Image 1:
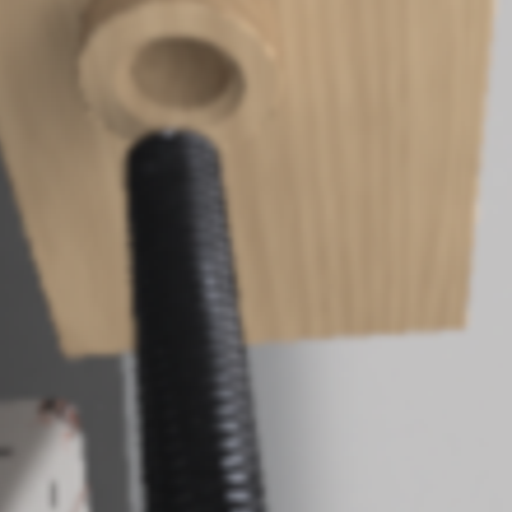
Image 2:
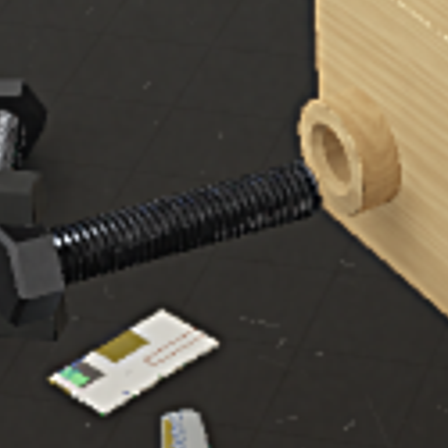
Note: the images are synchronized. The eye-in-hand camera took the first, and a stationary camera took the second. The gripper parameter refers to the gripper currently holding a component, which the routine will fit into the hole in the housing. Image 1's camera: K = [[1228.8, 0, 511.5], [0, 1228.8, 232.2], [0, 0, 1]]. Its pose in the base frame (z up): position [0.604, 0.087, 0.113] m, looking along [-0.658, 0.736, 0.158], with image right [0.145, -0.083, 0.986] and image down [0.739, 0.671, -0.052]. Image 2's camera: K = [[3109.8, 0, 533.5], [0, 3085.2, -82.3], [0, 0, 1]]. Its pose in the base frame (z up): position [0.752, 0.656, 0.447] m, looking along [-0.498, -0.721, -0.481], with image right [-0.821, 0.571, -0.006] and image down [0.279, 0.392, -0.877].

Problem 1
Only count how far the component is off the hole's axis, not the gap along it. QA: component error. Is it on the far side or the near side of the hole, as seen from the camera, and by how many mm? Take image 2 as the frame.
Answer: Near side, 3.0 mm

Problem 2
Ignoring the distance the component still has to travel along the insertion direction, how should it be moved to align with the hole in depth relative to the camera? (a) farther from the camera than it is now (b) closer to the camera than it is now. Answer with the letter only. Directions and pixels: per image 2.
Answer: a

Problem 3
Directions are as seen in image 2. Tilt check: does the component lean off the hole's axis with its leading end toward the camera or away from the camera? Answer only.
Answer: Away

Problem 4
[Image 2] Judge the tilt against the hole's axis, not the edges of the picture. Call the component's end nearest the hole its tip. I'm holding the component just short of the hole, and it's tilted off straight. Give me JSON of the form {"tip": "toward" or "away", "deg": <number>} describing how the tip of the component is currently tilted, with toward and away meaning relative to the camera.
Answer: {"tip": "away", "deg": 4}

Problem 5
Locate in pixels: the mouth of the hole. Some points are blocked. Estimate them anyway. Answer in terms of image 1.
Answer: (180, 84)

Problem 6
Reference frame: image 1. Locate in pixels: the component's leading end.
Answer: (172, 159)

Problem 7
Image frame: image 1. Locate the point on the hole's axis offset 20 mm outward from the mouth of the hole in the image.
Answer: (175, 199)

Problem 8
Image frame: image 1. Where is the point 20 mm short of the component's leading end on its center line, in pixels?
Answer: (183, 282)

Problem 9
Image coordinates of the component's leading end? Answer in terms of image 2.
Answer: (306, 188)

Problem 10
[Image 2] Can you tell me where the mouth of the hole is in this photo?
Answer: (330, 159)

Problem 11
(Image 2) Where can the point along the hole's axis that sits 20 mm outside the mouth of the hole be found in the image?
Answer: (245, 190)

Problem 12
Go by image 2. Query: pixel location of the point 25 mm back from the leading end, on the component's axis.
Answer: (198, 217)

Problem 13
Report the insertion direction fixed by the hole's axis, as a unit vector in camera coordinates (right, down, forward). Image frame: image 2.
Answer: [0.82, -0.28, 0.50]

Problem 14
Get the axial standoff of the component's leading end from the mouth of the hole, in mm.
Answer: 8.6 mm

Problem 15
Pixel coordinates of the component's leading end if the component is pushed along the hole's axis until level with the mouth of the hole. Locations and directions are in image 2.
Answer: (342, 174)

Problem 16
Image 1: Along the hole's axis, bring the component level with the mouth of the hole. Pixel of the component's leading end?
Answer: (174, 112)
